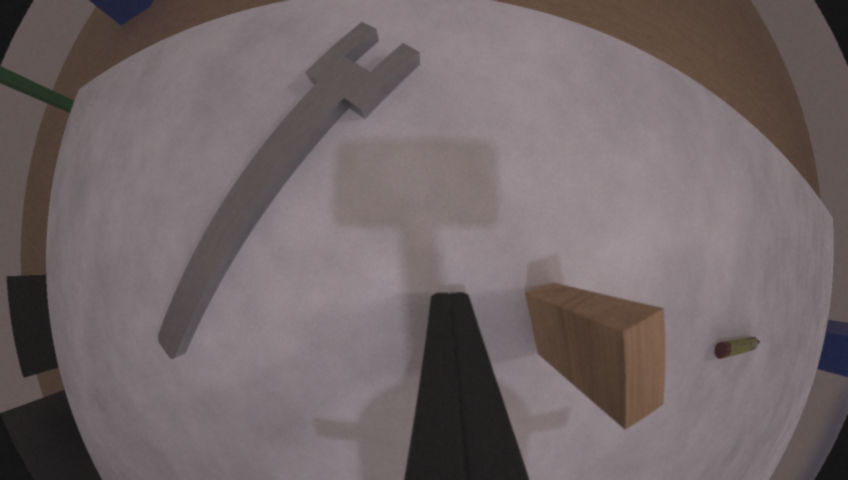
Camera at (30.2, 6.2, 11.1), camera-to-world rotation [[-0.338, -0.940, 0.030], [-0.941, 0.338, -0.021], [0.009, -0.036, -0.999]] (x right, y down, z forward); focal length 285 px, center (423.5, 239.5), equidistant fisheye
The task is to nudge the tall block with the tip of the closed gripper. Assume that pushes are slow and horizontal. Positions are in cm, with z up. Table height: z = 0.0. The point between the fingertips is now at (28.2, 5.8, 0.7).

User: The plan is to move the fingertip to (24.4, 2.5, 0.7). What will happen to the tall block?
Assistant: It slides, and turns counterclockwise by about 30° (seen from above).

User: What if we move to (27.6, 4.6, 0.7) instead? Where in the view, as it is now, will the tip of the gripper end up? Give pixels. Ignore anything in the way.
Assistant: (484, 299)
